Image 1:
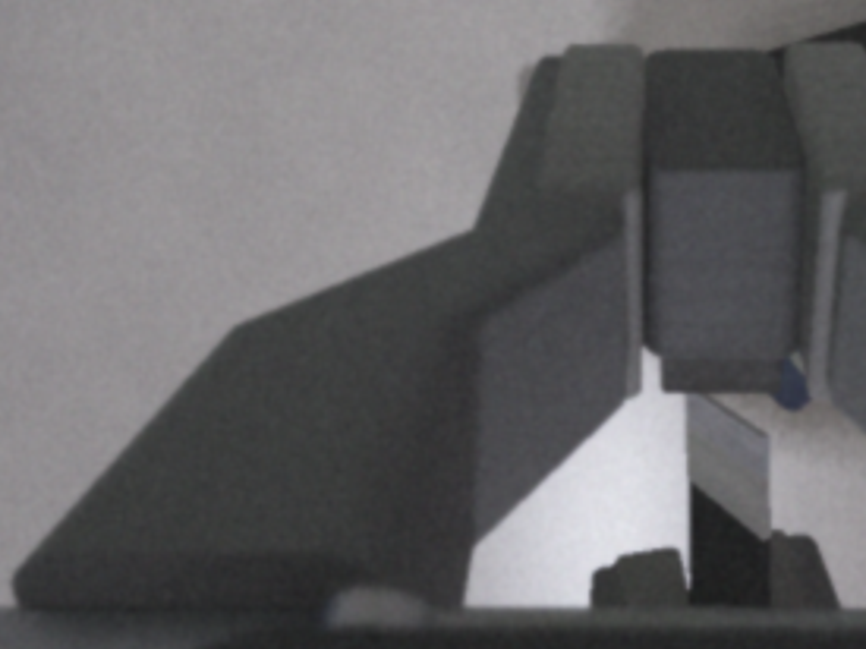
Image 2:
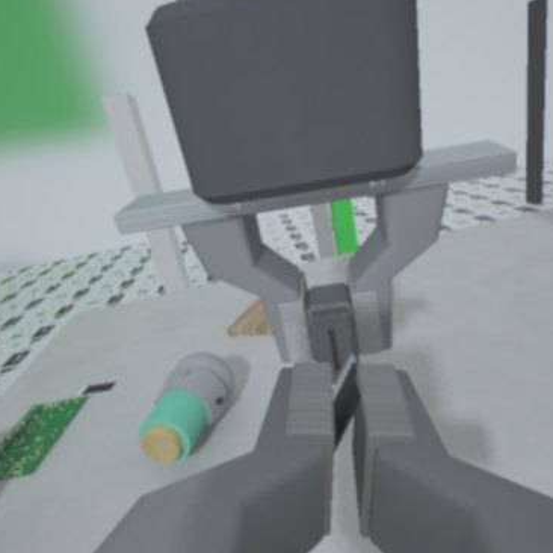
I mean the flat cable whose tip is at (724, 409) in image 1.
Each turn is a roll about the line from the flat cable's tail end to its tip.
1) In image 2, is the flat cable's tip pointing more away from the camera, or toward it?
Away
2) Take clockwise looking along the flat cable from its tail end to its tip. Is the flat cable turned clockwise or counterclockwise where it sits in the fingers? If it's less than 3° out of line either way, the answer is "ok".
Clockwise
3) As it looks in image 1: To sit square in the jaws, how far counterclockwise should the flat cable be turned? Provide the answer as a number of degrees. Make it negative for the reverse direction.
-24
